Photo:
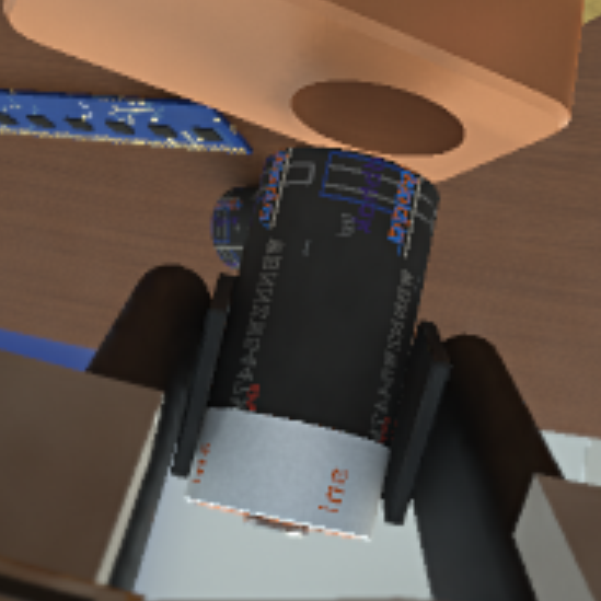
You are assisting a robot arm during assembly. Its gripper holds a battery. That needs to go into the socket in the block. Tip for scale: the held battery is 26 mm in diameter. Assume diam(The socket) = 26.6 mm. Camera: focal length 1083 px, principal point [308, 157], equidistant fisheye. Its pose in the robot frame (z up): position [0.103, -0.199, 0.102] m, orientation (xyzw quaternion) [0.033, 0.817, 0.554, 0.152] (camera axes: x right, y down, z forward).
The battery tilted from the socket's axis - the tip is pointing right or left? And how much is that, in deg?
0.0°
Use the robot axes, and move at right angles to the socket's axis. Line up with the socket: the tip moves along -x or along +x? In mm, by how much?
-x, 1.6 mm
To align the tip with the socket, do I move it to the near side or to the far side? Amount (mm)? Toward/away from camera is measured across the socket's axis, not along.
Far side, 0.4 mm
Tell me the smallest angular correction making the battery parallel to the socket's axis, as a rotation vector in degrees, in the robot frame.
[0, 0, 0]
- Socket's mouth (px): [377, 121]
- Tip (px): [352, 180]
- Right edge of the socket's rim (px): [463, 139]
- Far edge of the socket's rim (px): [370, 151]
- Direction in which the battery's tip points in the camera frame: [0.21, -0.92, 0.34]
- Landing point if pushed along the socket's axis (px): [365, 117]
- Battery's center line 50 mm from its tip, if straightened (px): [277, 521]
